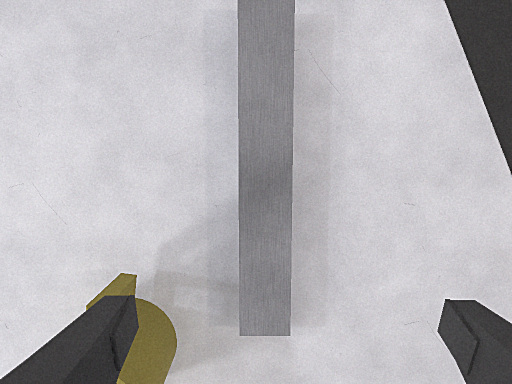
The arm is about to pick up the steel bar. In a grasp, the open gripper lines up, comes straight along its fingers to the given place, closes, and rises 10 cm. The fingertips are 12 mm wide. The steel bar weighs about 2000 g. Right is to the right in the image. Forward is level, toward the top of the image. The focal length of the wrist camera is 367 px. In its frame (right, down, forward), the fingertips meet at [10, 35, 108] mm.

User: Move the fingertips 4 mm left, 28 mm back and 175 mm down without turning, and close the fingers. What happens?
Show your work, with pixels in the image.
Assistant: Open fingertips: [206, 245] and [320, 246]
Their height above the table: 9 mm
Way in: clear.
The fingers overlap it by 21 mm from their tips.
Width at the pads: 37 mm
Once gripped, the pads press on it head-on.
Weight: about 2000 g
Center of mass: [265, 175]
That's more twist than the pads can resist.
Answer: It swings in the fingers, since they grip too far from its center of mass.

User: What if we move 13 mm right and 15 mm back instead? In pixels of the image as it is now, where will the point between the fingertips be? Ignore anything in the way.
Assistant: [333, 360]

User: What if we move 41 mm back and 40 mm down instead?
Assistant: [280, 364]

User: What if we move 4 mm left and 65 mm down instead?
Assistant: [268, 250]

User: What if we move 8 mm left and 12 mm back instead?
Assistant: [261, 349]
